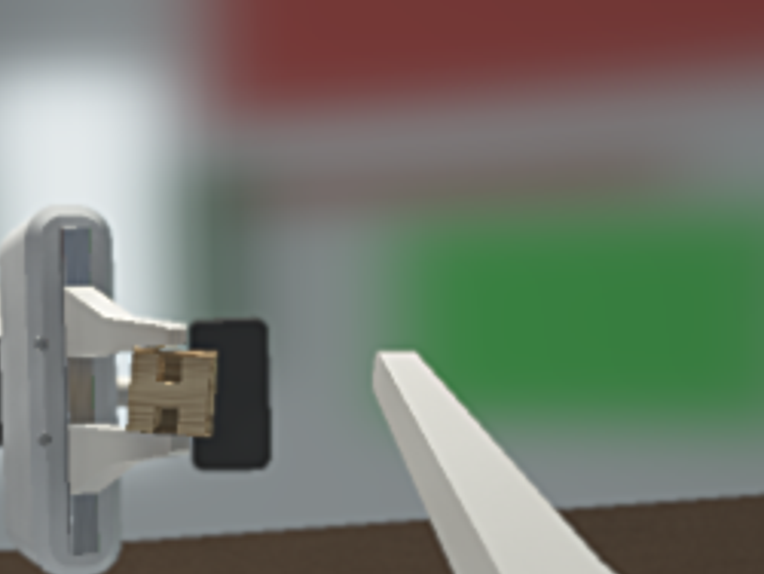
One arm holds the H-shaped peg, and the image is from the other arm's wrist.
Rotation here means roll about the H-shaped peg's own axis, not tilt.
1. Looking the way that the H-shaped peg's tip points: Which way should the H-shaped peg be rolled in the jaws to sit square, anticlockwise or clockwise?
Clockwise
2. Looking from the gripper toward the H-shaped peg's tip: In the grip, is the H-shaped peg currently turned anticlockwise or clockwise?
Anticlockwise
